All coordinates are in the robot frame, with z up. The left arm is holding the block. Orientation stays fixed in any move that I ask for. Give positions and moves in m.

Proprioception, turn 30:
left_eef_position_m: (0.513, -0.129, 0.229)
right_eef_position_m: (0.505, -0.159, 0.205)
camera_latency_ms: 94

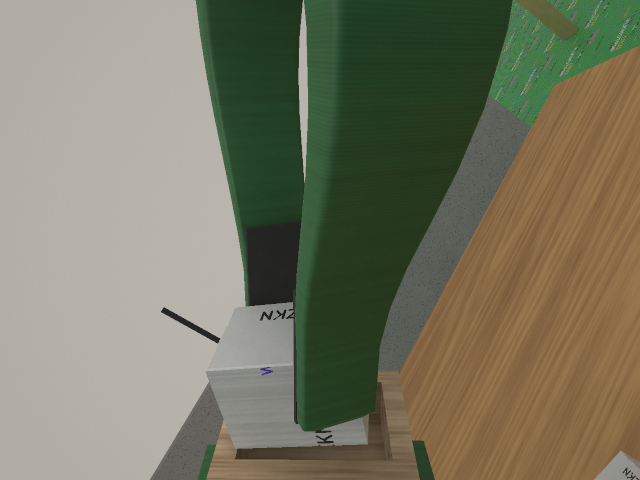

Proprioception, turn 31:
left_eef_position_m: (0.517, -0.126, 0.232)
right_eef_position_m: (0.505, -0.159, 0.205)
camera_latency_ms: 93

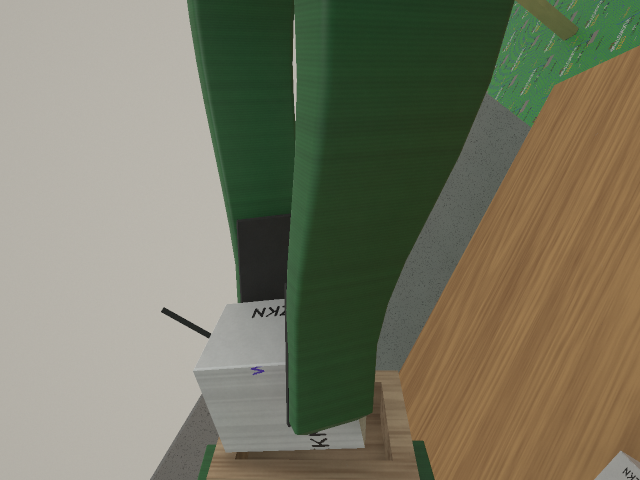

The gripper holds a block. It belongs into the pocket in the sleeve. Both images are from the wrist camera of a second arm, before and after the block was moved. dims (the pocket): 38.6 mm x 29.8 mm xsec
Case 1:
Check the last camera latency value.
93 ms
